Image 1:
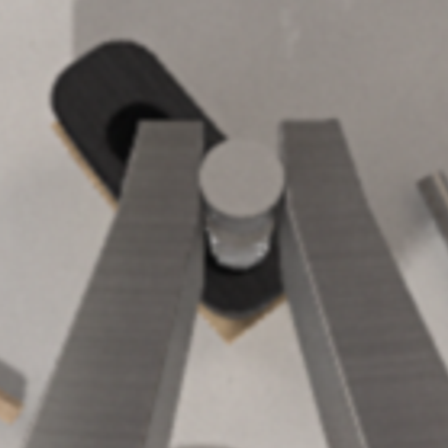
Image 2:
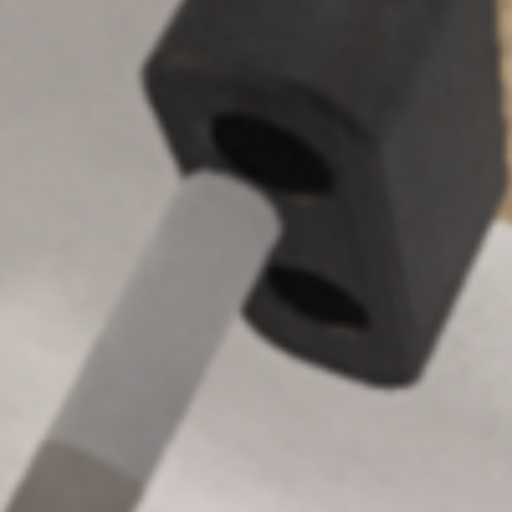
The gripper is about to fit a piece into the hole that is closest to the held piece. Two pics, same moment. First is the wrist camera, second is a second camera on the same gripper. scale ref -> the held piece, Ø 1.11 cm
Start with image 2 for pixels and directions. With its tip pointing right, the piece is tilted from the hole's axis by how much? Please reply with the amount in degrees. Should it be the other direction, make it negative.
0

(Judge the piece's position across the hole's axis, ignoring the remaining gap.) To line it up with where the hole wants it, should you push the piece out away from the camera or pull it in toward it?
Push out

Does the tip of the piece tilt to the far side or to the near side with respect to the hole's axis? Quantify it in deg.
0°
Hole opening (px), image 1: (232, 242)
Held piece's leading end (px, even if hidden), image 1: (239, 241)
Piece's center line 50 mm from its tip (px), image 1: (241, 195)
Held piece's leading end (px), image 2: (232, 201)
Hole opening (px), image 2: (269, 158)
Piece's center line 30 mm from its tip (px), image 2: (98, 456)
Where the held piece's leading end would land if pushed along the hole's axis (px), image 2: (261, 148)
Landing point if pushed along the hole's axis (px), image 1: (239, 246)

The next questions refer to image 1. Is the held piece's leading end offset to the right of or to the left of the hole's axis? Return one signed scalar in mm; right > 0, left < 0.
1.4
